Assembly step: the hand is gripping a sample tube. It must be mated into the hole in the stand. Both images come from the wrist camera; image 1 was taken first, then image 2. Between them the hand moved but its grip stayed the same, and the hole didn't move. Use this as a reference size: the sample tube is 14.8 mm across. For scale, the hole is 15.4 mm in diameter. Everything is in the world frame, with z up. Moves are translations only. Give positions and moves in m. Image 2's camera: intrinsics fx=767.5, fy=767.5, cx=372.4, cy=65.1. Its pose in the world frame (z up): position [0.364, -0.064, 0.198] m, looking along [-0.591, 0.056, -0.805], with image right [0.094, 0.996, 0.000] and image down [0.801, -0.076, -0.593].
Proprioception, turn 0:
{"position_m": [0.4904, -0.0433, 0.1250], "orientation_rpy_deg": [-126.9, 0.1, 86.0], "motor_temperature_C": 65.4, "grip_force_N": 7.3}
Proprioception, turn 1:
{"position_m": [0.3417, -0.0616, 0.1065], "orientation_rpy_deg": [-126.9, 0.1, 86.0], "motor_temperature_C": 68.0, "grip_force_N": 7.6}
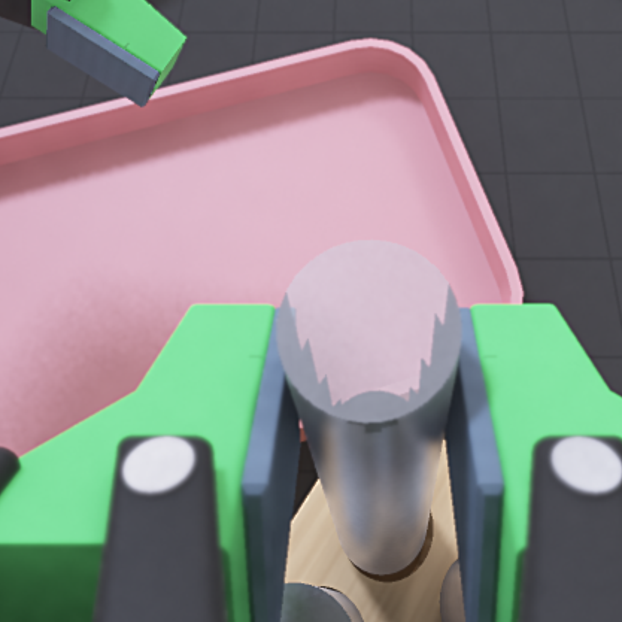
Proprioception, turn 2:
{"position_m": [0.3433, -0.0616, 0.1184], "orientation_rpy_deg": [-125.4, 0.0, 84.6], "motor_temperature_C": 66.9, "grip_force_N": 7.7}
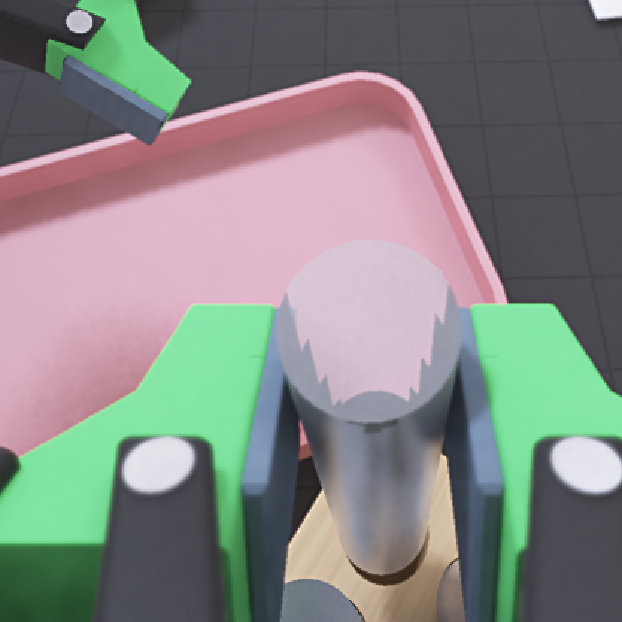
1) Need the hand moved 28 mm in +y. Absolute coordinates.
[0.3433, -0.0336, 0.1184]
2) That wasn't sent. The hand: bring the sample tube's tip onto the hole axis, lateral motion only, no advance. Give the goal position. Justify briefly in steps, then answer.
Now at [0.3433, -0.0616, 0.1184]
Move by [0.0005, 0.0008, 0.0000]
x: 0.3433 + 0.0005 = 0.3438
y: -0.0616 + 0.0008 = -0.0608
z: 0.1184 + 0.0000 = 0.1184
=> [0.3438, -0.0608, 0.1184]
